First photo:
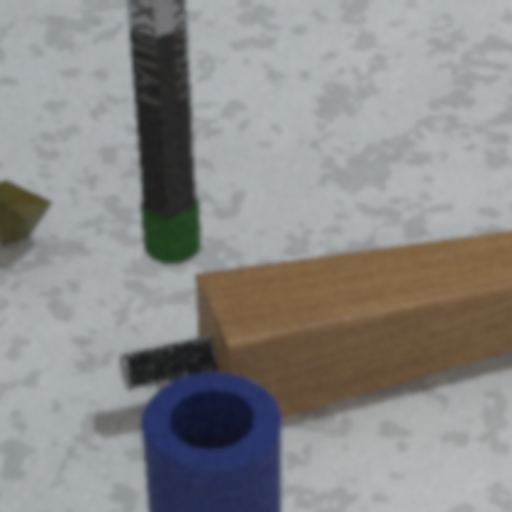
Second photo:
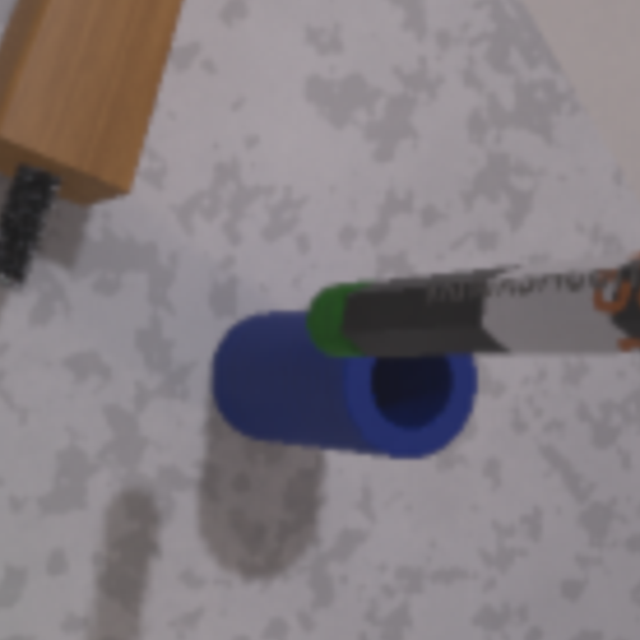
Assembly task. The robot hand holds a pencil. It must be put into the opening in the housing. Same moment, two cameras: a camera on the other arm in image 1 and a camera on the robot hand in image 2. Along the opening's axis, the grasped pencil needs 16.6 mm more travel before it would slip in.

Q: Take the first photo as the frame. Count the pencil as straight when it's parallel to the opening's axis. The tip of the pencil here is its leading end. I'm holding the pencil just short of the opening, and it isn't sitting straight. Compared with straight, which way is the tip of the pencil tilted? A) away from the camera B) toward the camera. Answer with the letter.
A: B

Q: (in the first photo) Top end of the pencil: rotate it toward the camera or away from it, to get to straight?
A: Toward

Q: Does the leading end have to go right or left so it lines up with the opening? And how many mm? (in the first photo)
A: Right, 5.1 mm

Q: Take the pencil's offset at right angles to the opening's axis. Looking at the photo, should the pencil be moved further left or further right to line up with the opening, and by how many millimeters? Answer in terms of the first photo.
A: Further right, 5.1 mm

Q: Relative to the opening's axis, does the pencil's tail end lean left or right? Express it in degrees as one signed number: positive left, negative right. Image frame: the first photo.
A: 0

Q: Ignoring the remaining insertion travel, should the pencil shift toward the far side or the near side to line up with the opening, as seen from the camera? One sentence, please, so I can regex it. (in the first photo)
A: It should shift toward the near side.

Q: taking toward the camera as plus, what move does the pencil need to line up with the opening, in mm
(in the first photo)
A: +23.1 mm
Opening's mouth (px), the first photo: x=211, y=418
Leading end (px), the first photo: x=172, y=250
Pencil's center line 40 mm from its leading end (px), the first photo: x=158, y=31
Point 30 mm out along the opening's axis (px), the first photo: x=206, y=274
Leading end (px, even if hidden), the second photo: x=336, y=320
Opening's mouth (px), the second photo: x=412, y=382
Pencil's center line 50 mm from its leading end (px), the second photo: x=564, y=306
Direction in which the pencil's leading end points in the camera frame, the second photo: [-0.34, -0.01, 0.94]
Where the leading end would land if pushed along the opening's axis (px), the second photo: x=279, y=323
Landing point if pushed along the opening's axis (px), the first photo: x=177, y=327

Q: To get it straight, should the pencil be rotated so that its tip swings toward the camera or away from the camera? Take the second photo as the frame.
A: Toward the camera

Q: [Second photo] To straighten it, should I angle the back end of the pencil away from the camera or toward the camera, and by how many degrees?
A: Away from the camera, 2 degrees
